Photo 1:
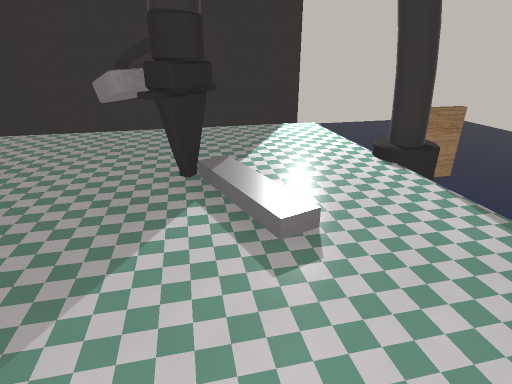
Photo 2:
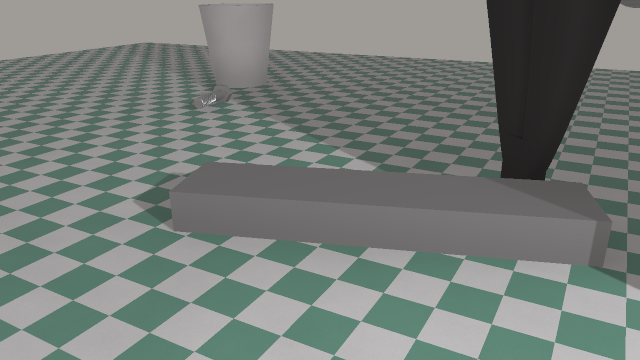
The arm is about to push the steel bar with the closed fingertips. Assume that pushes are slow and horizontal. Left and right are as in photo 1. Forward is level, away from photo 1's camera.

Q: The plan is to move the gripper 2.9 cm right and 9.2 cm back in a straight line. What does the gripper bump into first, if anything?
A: Nothing
